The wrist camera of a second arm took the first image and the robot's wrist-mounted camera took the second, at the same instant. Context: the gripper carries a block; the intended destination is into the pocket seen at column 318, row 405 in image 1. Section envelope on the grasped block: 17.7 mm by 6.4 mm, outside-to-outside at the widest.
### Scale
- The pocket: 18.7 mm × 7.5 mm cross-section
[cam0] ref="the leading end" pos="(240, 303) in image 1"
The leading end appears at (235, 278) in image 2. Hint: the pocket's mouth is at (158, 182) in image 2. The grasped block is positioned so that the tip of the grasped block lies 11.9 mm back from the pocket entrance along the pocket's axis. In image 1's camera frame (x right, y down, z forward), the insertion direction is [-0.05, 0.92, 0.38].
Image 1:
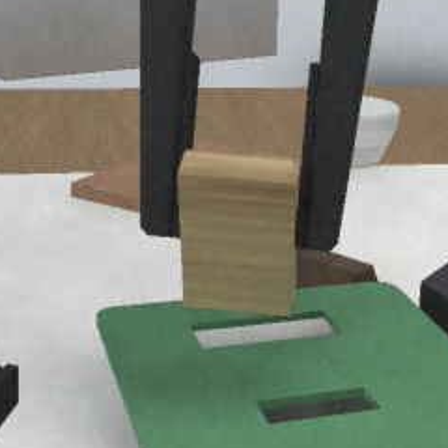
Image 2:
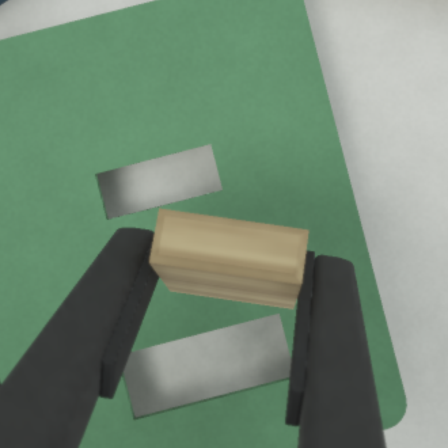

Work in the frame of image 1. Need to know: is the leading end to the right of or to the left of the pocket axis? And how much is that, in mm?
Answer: Left, 13.2 mm
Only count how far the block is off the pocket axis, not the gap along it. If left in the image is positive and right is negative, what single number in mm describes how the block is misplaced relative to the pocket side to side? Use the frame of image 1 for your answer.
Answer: +13.2 mm
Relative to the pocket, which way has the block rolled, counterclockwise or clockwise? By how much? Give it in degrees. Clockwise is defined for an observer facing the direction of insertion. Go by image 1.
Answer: Clockwise, 23 degrees
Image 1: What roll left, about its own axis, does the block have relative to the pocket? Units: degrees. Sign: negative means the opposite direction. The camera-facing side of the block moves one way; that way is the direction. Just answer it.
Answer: 23
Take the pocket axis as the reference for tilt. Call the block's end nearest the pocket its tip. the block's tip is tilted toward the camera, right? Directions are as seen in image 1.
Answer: no
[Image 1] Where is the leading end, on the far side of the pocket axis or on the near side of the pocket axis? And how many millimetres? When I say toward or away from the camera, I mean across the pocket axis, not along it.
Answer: Far side, 12.6 mm
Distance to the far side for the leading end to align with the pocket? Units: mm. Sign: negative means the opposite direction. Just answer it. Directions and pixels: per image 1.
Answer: -12.6
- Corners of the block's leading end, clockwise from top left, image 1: (195, 290), (288, 298), (285, 316), (190, 307)
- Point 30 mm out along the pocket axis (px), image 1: (326, 228)
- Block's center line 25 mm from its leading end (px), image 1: (239, 177)
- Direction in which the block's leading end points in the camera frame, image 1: [-0.06, 0.77, 0.63]
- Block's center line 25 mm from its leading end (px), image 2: (230, 249)
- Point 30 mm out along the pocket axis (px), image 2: (128, 193)
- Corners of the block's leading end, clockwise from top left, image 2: (184, 255), (291, 271), (287, 302), (178, 286)
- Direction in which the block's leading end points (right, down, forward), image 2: [-0.03, 0.29, 0.96]
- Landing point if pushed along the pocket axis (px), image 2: (238, 267)
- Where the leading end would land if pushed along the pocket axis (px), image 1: (239, 367)
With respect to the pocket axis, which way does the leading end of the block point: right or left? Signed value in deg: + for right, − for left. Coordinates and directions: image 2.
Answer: -1
